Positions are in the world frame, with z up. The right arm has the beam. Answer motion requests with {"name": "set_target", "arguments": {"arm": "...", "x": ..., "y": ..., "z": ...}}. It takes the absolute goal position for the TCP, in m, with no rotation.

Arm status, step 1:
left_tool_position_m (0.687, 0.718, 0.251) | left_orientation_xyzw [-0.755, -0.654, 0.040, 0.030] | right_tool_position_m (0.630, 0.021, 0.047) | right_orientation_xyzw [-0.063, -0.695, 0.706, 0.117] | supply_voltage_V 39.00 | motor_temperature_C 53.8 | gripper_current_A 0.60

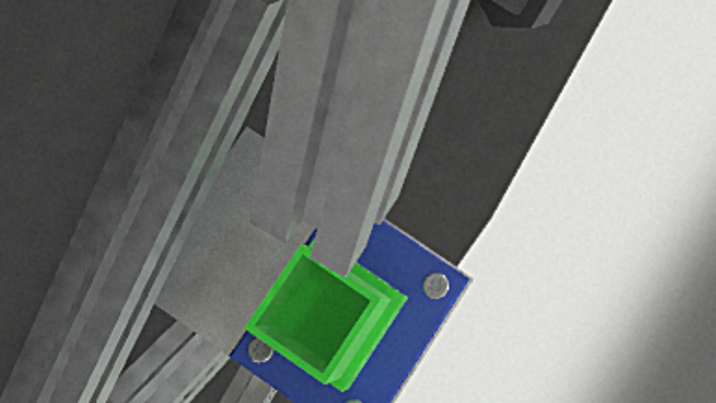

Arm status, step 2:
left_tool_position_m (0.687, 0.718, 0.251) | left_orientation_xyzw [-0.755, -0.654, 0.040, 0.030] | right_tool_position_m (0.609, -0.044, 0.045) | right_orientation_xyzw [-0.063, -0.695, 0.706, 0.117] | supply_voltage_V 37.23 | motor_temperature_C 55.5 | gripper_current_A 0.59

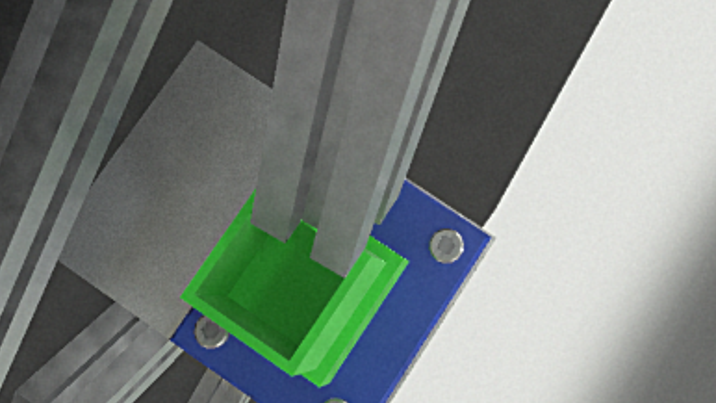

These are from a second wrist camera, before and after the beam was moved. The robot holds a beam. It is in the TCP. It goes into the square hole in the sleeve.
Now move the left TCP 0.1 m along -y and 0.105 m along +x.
{"name": "set_target", "arguments": {"arm": "left", "x": 0.792, "y": 0.618, "z": 0.251}}
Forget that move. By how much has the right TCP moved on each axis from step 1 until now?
(-0.021, -0.065, -0.002)
